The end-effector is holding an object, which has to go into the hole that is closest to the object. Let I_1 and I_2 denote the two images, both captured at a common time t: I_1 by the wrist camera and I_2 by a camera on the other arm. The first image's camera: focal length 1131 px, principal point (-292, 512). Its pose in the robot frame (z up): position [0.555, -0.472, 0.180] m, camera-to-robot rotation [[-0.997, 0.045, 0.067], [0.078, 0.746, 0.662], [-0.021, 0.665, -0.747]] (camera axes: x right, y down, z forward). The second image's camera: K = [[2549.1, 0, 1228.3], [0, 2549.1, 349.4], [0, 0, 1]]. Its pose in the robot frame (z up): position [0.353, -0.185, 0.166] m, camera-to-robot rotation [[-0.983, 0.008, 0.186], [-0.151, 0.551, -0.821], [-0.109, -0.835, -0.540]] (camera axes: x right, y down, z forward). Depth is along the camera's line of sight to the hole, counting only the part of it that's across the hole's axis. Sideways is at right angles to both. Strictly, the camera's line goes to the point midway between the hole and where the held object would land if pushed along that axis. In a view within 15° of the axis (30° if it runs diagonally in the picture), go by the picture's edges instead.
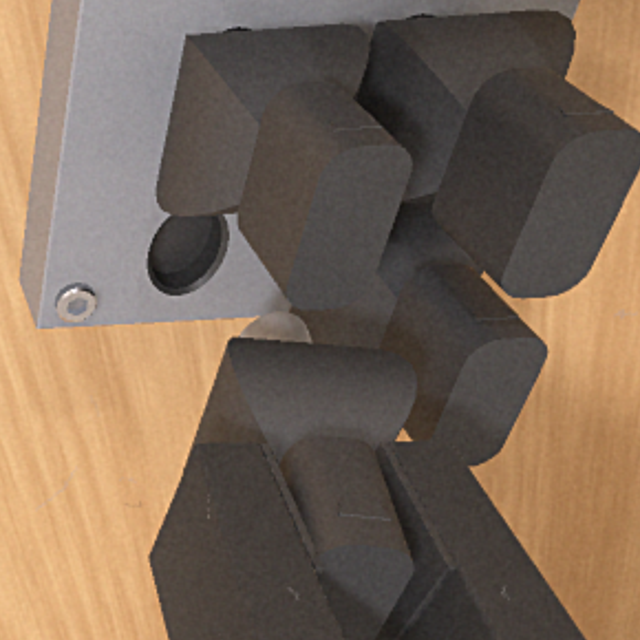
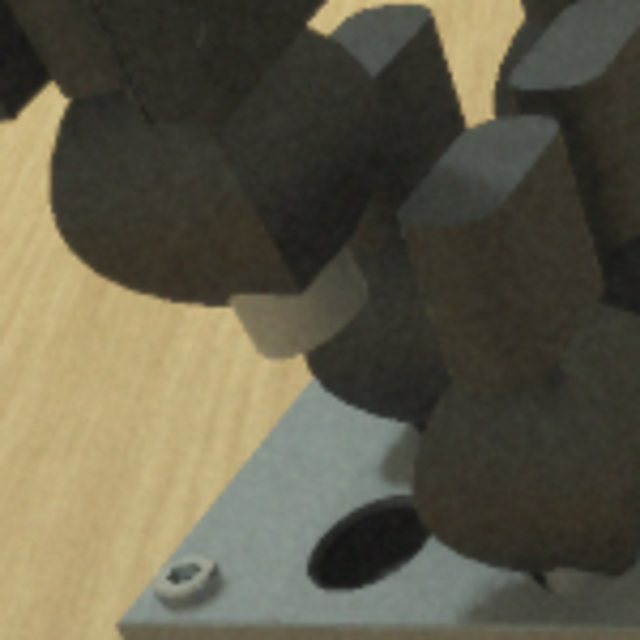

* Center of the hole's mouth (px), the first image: (187, 250)
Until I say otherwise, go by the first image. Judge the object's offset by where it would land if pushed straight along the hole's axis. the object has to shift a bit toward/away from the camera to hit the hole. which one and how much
toward, 2.5 mm
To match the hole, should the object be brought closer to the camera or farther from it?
Closer
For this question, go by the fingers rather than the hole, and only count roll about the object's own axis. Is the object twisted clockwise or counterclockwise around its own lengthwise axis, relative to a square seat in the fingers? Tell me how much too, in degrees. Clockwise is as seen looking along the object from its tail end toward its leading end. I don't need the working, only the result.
0 degrees
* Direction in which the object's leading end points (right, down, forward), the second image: [0.28, 0.81, 0.52]
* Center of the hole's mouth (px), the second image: (372, 541)
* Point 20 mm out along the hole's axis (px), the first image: (228, 318)
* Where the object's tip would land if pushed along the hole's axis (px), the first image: (206, 254)
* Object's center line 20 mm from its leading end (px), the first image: (292, 442)
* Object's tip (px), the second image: (315, 320)
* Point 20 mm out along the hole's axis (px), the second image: (313, 382)
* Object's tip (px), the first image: (267, 351)
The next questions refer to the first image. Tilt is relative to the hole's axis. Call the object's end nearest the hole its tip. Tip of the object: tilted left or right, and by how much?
Right by 9°
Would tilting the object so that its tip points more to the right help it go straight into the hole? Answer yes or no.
no
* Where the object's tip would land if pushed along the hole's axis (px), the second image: (396, 547)
